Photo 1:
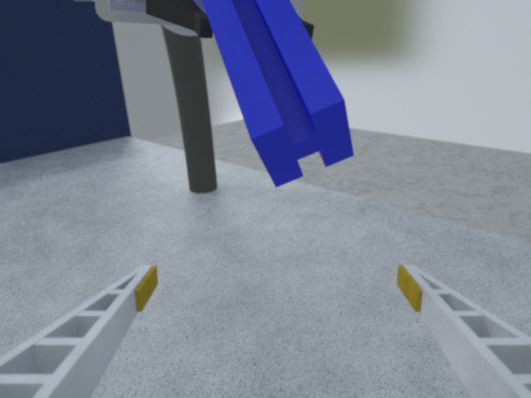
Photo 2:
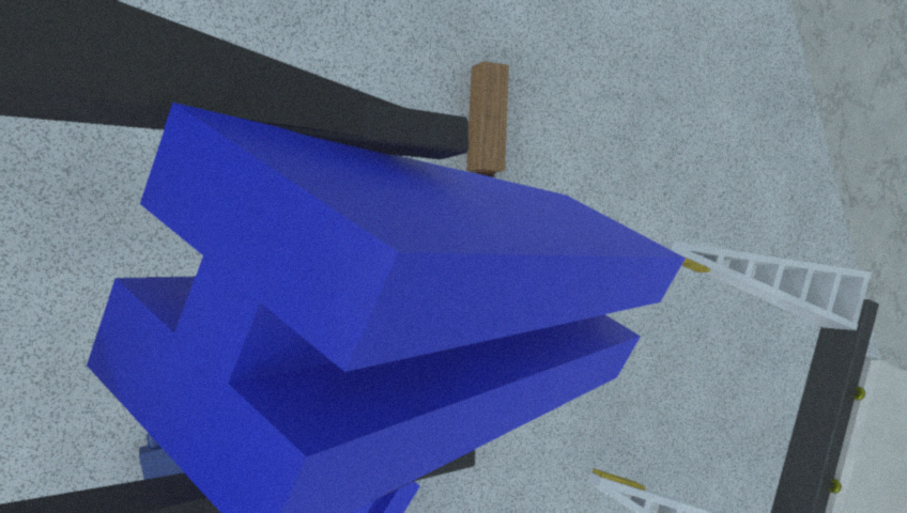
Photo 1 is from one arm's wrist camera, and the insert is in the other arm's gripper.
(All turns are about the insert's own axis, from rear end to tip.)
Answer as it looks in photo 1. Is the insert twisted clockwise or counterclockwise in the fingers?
Counterclockwise

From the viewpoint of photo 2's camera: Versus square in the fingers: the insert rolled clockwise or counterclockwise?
Clockwise

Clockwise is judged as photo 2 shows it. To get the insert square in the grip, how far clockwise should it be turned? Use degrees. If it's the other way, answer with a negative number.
-30

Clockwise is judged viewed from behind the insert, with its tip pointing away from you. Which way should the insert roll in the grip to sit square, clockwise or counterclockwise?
Counterclockwise
